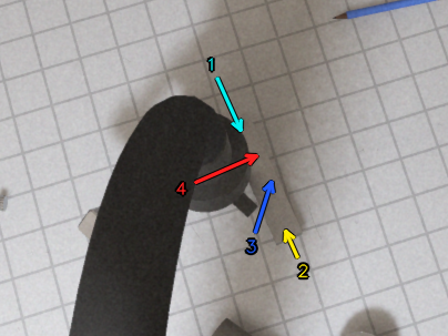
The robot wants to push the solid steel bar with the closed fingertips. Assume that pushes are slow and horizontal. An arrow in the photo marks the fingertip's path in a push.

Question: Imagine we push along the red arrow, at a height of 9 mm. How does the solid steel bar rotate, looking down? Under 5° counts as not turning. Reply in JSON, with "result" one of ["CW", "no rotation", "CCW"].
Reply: {"result": "CW"}

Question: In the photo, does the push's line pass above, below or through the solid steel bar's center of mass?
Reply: Above it

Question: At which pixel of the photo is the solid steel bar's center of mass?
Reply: (262, 178)

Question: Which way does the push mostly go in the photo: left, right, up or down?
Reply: right

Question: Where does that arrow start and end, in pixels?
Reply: From (195, 182) to (256, 156)
